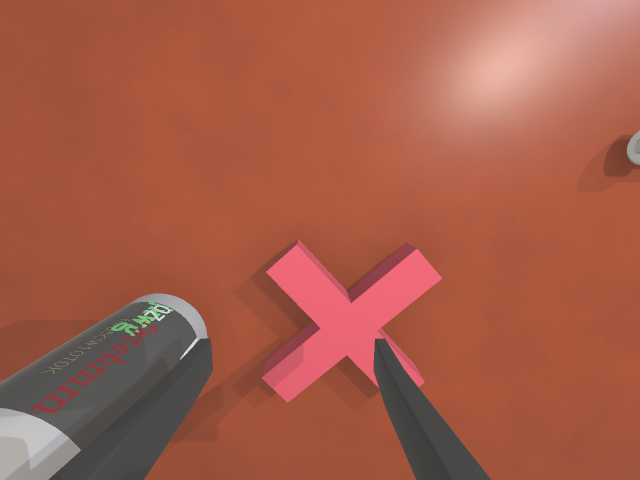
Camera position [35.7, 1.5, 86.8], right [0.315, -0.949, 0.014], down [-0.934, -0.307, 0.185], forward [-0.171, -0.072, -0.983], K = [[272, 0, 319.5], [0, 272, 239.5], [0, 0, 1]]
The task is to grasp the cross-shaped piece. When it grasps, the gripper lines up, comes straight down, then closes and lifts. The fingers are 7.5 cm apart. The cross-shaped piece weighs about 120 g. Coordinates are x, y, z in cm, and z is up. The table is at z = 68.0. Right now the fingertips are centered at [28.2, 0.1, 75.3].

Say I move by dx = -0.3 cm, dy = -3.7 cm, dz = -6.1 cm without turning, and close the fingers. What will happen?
It's held firmly, and lifts cleanly.
